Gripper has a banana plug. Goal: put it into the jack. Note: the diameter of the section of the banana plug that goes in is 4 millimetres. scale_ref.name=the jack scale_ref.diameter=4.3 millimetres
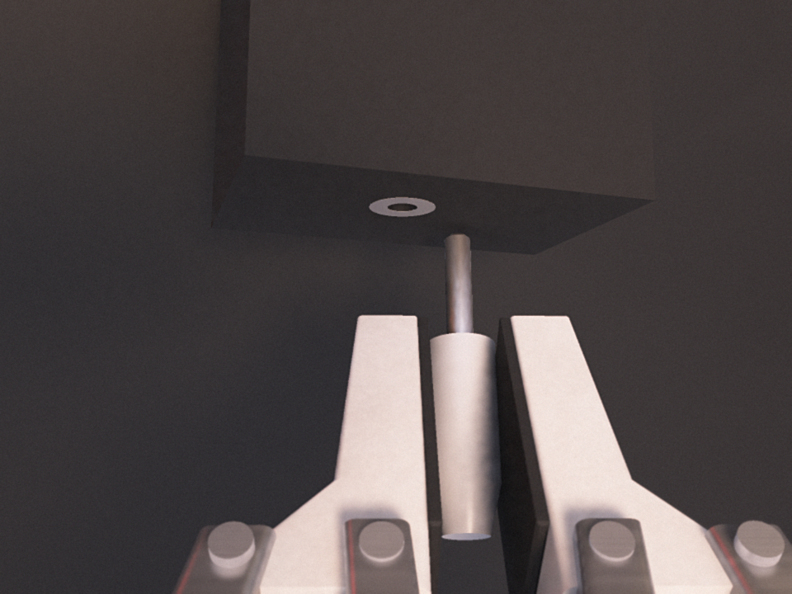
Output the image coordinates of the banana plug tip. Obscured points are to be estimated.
(457, 237)
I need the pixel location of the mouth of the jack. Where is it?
(402, 207)
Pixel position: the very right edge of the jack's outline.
(417, 207)
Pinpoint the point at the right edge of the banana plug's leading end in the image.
(466, 236)
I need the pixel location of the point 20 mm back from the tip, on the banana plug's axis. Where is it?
(460, 358)
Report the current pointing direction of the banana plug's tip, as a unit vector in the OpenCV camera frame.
[0.00, -0.92, 0.40]
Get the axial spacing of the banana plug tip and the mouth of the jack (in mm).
1.7 mm
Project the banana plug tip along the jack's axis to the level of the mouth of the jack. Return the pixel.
(457, 226)
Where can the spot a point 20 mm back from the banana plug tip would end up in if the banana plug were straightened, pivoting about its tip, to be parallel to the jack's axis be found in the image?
(458, 364)
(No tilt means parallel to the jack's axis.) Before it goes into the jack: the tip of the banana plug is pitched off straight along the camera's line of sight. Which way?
Away from the lens
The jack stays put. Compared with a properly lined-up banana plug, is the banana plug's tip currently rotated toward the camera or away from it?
The tip is rotated 13.5° away from the camera.
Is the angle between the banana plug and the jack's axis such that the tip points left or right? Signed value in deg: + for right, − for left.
-0.7
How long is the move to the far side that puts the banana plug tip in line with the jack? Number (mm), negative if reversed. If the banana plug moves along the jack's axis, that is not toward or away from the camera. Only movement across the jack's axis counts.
-11.2
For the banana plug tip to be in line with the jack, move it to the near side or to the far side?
near side
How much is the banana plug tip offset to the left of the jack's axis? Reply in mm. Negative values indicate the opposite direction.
-8.2
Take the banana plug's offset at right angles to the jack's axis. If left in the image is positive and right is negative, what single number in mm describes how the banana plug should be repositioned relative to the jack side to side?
+8.2 mm
